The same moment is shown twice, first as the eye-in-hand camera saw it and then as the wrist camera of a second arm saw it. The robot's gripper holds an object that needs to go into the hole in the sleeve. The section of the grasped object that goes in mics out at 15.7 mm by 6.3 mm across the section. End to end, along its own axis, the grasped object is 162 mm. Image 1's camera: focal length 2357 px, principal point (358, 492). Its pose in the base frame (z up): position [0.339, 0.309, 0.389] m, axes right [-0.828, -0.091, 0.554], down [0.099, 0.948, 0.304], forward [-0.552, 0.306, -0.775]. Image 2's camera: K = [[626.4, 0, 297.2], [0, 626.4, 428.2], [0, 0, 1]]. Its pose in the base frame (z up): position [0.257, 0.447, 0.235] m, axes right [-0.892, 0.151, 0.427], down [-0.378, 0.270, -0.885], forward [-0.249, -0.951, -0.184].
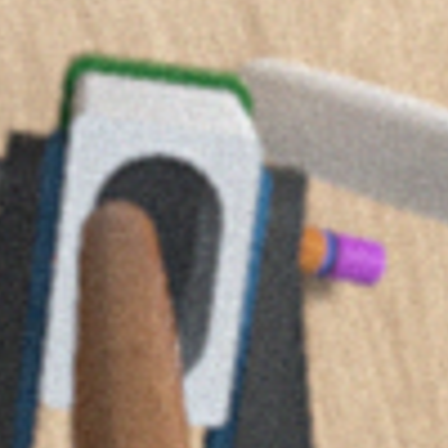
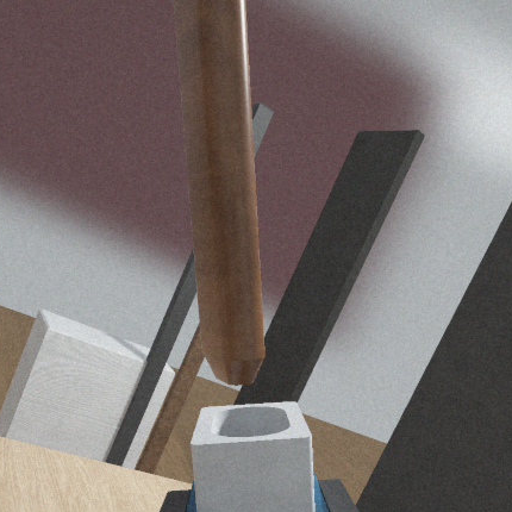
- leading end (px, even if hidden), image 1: (128, 285)
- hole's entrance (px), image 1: (151, 273)
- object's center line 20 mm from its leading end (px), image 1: (131, 343)
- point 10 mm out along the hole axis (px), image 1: (153, 295)
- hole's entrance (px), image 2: (250, 420)
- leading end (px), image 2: (233, 379)
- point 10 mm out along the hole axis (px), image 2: (245, 354)
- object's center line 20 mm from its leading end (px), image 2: (224, 239)
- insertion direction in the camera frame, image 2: [0.05, 0.97, 0.23]
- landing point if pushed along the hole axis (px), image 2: (236, 421)
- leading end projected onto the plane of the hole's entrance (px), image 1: (127, 271)
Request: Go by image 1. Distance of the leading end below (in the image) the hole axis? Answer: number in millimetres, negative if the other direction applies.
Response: -0.2
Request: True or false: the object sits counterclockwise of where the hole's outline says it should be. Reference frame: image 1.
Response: True.
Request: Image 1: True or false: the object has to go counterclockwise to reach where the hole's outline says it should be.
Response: False.
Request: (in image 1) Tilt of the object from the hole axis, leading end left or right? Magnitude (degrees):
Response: 0°
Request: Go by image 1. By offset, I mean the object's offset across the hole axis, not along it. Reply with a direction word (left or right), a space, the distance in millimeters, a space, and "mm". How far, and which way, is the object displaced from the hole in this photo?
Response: left 2.0 mm
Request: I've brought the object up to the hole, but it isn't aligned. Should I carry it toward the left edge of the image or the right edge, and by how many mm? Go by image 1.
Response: The right edge, 2.0 mm
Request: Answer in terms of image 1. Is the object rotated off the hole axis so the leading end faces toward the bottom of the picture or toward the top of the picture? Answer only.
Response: up
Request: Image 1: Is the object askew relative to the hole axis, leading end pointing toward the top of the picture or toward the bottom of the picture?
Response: up
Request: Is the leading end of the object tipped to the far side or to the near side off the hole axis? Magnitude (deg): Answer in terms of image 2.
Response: 2° to the far side
